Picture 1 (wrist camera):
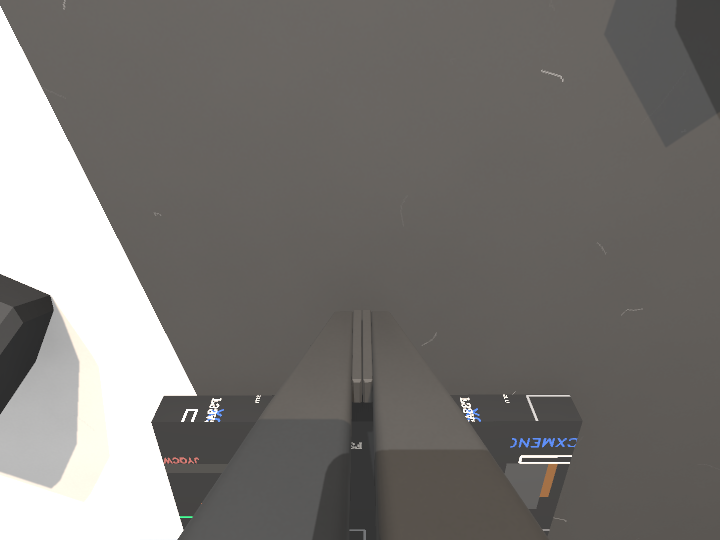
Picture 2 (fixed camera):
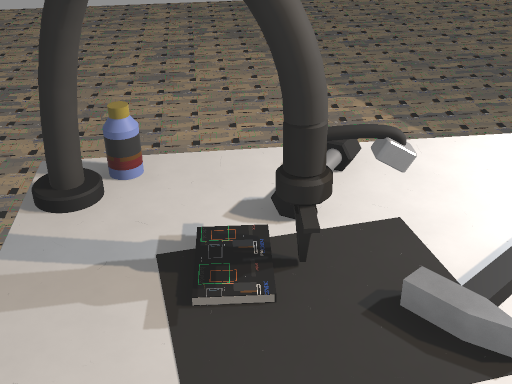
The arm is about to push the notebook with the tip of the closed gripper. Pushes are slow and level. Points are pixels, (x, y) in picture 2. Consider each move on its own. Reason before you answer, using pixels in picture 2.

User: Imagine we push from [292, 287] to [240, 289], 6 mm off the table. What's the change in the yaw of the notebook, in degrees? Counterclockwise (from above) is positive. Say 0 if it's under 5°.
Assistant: Center of mass: [233, 261]
Looking along the push, its line passes 49 mm left of the center of mass.
Pushing on the left turns it clockwise.
Answer: -22

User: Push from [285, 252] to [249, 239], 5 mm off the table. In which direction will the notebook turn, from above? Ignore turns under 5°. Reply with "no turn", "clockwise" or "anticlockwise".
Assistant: Center of mass: [233, 261]
Looking along the push, its line passes 46 mm right of the center of mass.
Pushing on the right turns it counterclockwise.
Answer: anticlockwise

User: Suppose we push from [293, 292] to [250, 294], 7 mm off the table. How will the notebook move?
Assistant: Center of mass: [233, 261]
Looking along the push, its line passes 59 mm left of the center of mass.
Pushing on the left turns it clockwise.
Answer: It slides, and turns clockwise by about 15° (seen from above).
